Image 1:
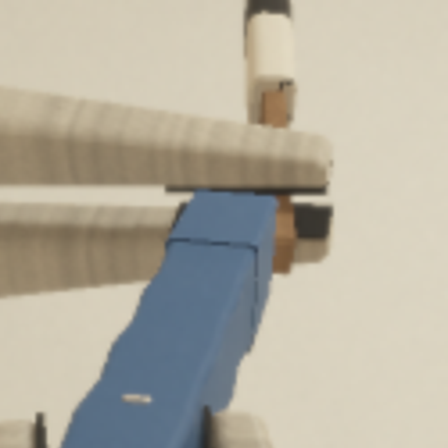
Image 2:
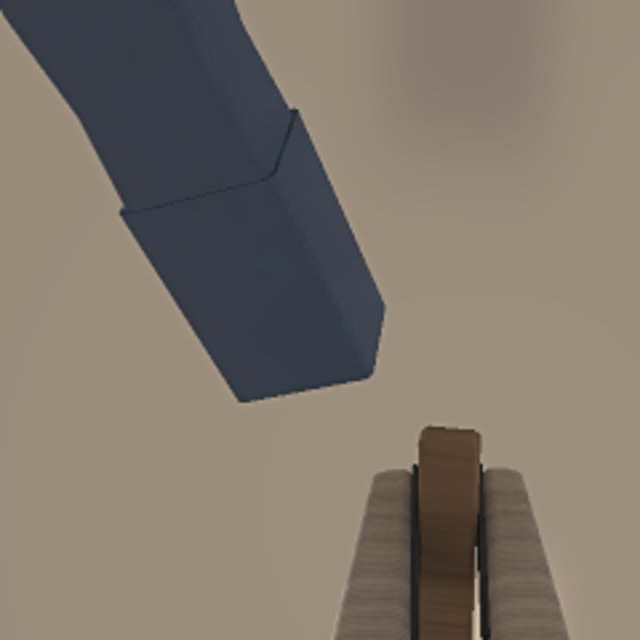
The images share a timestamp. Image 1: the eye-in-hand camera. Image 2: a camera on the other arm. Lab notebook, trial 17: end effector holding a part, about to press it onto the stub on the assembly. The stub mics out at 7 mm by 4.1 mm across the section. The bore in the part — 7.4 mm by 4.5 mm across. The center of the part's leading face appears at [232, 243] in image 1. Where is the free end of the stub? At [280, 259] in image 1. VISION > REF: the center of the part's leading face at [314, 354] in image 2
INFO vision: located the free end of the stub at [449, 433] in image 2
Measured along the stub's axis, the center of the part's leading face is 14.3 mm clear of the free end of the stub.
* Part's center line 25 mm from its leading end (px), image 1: [205, 306]
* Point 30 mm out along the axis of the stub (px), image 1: [287, 391]
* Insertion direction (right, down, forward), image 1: [0.02, -0.72, 0.69]
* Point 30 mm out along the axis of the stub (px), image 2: [454, 178]
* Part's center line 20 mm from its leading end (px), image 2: [219, 178]
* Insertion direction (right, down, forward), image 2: [-0.03, 0.76, 0.65]
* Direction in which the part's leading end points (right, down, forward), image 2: [0.28, 0.64, 0.71]
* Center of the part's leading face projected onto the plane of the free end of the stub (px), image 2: [323, 467]
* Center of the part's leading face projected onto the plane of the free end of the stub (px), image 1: [231, 185]
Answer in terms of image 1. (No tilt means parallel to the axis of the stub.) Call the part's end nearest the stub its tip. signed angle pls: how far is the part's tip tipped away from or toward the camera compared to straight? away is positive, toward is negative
+18°
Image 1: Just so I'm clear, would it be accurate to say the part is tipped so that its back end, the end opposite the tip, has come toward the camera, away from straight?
Yes
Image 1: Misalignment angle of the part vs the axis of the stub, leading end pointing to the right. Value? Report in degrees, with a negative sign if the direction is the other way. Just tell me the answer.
7
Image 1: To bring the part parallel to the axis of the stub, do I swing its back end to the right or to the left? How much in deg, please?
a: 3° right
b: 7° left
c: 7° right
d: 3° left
c
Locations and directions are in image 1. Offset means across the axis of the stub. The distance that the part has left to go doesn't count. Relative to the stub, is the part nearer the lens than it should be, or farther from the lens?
Nearer
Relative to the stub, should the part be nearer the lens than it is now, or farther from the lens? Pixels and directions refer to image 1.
Farther
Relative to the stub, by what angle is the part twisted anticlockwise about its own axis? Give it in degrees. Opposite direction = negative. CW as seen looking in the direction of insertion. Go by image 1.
3
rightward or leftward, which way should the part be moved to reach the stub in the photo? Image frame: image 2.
rightward
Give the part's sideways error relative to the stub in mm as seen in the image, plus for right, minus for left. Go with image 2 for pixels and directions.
-14.1 mm
